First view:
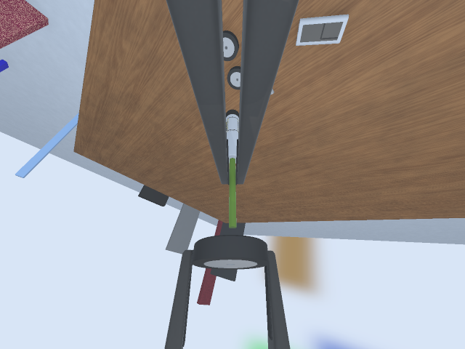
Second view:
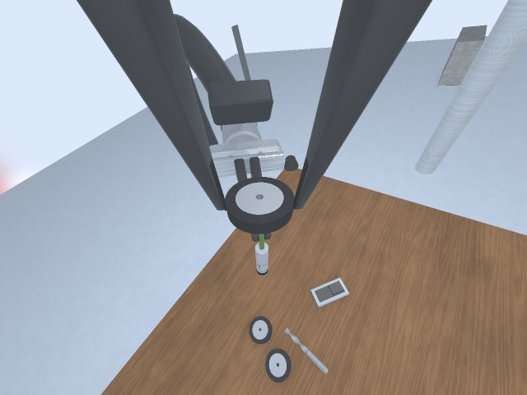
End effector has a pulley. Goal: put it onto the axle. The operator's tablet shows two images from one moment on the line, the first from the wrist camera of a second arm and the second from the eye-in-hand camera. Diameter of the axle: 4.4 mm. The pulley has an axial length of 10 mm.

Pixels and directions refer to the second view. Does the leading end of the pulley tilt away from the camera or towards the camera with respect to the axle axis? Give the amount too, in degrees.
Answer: 5.3° towards
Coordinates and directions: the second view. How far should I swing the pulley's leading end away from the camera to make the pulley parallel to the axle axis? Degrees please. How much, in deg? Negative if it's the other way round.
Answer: 5.3
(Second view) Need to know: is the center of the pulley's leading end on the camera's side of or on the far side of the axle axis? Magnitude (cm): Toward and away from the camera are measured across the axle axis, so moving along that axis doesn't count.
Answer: 0.36 cm to the camera's side
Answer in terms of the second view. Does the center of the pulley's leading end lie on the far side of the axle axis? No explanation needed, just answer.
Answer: No
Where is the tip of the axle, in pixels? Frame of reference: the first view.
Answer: [232, 227]
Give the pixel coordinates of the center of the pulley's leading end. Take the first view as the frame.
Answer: [230, 245]
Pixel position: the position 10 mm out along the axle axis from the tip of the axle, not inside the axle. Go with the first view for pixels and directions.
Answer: [232, 246]
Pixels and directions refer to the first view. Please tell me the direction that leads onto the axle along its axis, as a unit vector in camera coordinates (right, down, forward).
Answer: [0.00, -0.85, 0.52]
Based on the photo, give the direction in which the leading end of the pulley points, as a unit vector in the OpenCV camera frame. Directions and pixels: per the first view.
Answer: [0.00, -0.80, 0.60]
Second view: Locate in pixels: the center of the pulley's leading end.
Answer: [260, 208]
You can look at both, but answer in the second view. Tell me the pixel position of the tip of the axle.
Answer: [261, 212]
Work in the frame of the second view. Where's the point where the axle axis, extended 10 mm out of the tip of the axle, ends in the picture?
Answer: [260, 202]
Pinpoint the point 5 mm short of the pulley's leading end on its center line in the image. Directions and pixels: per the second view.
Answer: [259, 202]
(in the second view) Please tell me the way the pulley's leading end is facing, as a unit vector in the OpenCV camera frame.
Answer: [0.02, 0.74, 0.67]
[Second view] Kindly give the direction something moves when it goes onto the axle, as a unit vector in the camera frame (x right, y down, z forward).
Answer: [0.00, 0.68, 0.73]
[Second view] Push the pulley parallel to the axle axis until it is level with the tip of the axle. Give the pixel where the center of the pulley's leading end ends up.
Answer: [260, 217]
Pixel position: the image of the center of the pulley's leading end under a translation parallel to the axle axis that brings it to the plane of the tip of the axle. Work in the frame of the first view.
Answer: [230, 228]
